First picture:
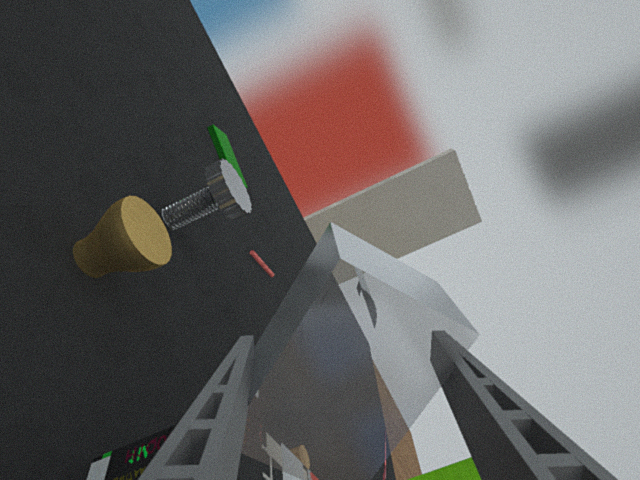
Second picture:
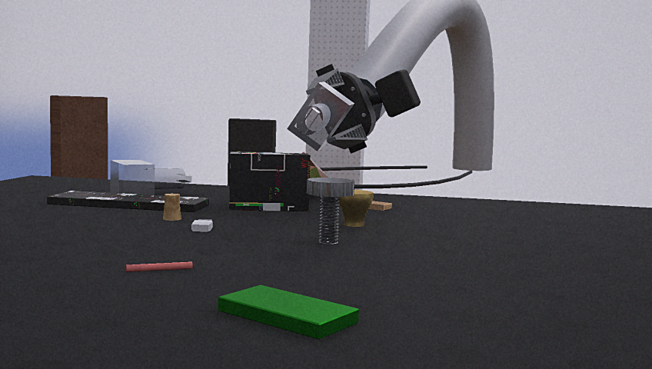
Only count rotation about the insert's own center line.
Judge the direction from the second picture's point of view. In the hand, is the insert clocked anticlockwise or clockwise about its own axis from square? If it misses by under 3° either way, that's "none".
anticlockwise
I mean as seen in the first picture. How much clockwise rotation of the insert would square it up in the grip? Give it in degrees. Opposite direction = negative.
-31
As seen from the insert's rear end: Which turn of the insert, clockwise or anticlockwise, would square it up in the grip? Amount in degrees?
anticlockwise, 31°
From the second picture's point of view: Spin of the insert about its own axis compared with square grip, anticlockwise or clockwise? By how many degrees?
anticlockwise, 31°
